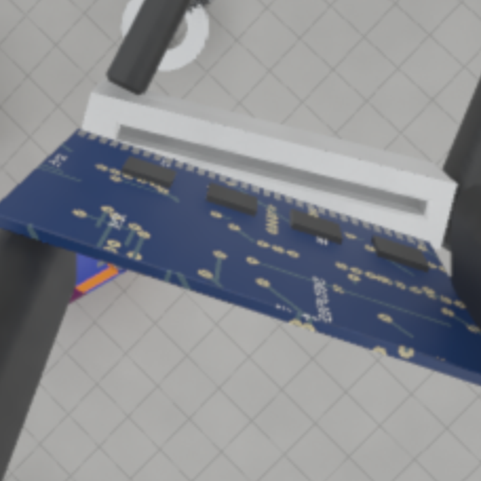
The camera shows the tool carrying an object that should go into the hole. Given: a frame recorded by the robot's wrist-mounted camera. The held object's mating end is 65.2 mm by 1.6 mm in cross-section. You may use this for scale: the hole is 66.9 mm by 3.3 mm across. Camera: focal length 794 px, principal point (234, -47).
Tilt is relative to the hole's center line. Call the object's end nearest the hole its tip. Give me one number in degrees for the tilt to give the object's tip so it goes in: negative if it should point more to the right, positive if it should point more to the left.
+4°
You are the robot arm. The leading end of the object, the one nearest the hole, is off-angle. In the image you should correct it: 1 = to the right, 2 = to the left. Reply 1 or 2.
2
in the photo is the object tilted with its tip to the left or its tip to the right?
right
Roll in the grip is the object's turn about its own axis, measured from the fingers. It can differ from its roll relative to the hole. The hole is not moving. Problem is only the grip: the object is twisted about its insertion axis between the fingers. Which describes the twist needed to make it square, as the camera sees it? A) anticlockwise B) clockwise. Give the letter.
A
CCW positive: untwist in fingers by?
+17°
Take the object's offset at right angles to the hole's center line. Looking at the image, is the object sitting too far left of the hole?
Yes
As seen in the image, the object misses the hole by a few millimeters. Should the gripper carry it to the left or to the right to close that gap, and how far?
To the right, 5 mm
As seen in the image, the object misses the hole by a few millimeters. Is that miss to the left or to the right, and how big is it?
To the left, 5 mm
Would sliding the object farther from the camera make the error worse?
No
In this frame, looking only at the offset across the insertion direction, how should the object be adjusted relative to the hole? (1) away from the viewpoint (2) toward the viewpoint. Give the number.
1
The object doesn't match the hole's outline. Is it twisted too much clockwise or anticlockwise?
clockwise
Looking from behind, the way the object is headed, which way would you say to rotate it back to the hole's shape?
Counterclockwise.
